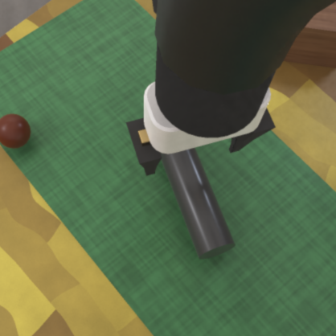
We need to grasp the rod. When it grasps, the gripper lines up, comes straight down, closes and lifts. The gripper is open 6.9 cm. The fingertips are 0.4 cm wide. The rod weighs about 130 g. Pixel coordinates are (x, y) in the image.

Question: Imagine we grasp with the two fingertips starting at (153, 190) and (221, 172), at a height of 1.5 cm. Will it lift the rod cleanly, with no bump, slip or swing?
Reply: Yes.
